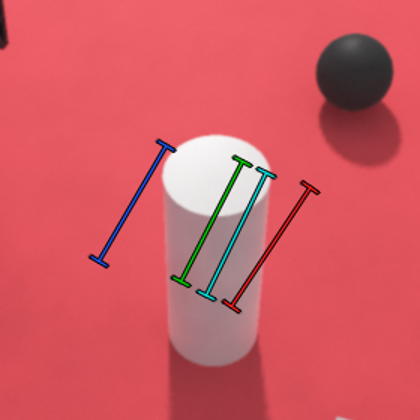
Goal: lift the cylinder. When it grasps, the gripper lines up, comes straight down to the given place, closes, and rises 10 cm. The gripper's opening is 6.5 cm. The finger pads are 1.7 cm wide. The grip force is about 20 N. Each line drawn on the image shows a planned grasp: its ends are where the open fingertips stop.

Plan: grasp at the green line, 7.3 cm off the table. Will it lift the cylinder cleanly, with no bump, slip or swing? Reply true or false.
true
